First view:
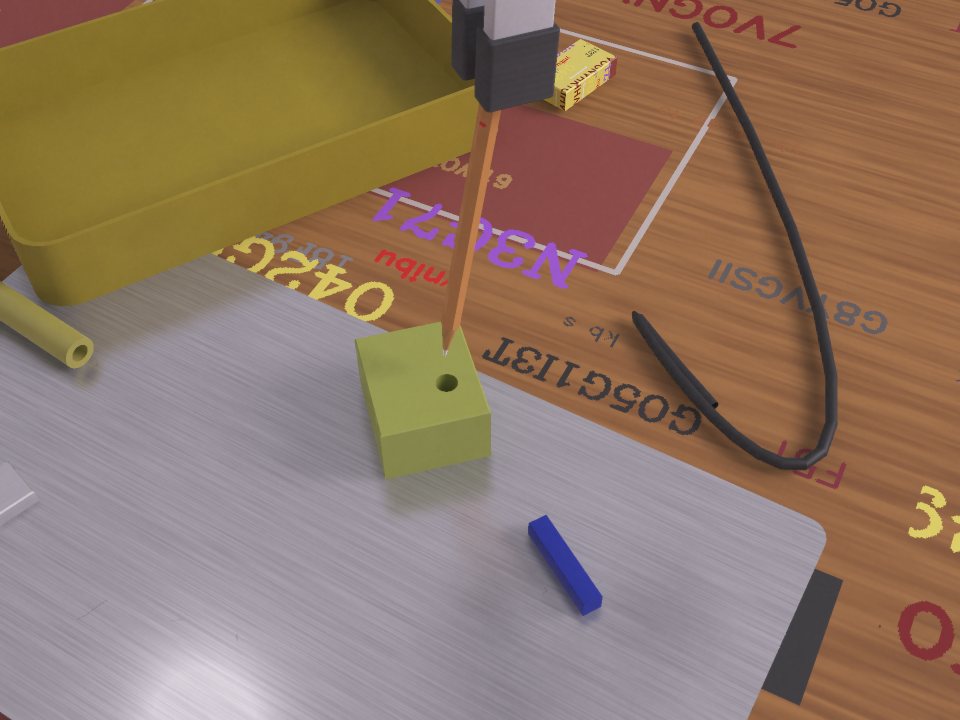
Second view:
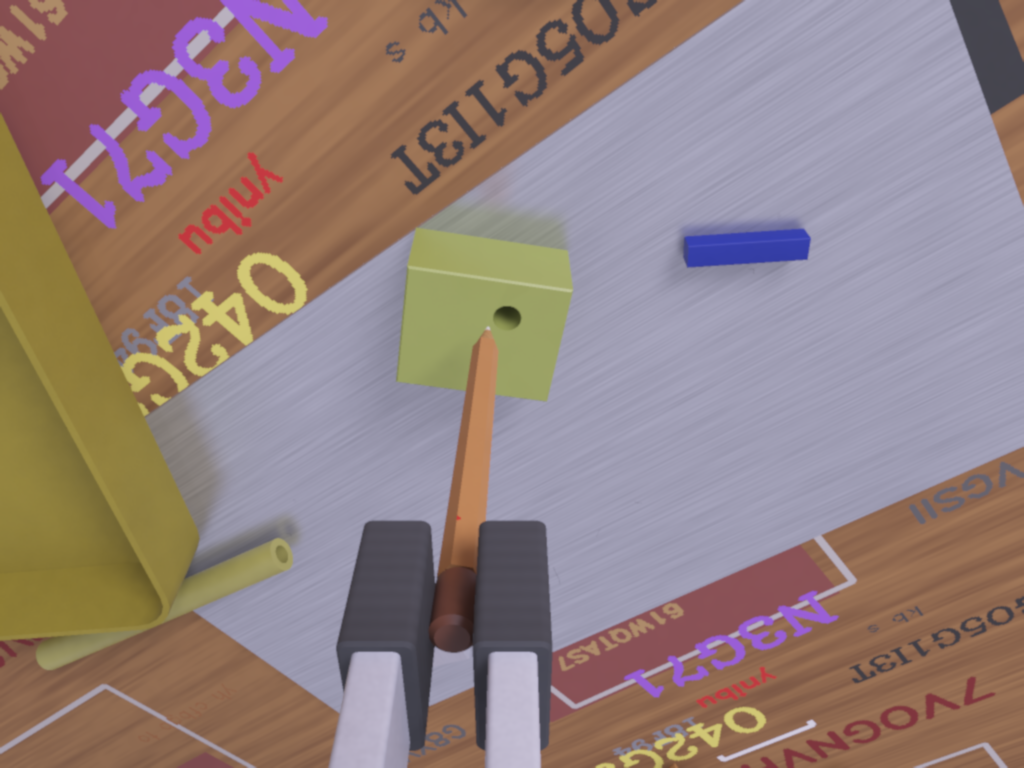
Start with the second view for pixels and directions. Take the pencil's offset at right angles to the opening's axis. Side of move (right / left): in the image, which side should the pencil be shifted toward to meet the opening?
Right
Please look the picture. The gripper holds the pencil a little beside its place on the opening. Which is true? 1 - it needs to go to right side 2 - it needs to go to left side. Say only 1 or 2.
1
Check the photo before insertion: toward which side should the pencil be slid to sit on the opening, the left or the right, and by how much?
The right, 6 mm
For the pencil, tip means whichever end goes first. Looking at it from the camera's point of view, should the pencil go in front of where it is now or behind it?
behind
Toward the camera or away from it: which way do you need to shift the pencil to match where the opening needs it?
Away
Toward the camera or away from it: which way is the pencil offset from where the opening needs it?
Toward
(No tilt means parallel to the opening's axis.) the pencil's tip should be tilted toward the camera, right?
yes
